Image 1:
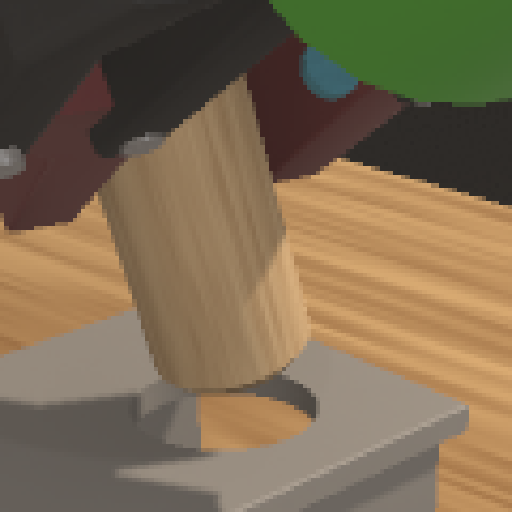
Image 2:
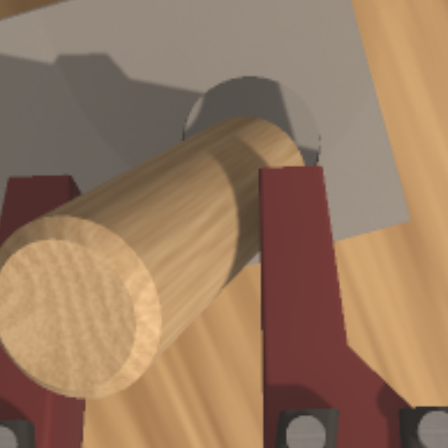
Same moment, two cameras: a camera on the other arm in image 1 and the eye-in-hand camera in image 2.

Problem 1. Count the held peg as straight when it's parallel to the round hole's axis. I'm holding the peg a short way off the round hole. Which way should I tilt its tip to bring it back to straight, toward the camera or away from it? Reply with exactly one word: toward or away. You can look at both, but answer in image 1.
toward
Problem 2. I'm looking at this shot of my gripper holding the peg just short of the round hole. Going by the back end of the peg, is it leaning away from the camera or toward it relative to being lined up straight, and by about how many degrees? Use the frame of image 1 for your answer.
Toward the camera, 7°
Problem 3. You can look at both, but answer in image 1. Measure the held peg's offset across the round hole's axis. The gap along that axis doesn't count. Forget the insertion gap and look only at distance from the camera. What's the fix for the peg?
Move it away from the camera.
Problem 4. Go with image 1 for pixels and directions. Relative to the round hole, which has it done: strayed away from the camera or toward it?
toward
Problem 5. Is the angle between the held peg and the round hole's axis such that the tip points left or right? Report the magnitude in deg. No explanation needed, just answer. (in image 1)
13 deg right
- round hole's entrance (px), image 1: (224, 407)
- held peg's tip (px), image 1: (236, 357)
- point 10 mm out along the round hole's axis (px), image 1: (223, 338)
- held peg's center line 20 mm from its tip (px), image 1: (196, 222)
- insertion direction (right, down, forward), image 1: [-0.01, 0.85, 0.53]
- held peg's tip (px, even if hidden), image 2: (250, 173)
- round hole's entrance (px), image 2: (250, 145)
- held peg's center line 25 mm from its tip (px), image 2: (200, 211)
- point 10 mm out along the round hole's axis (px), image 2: (248, 156)
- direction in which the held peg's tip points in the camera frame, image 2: [0.26, -0.18, 0.95]
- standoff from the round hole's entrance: 8.5 mm
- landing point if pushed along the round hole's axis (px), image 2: (252, 162)
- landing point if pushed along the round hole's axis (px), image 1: (237, 416)
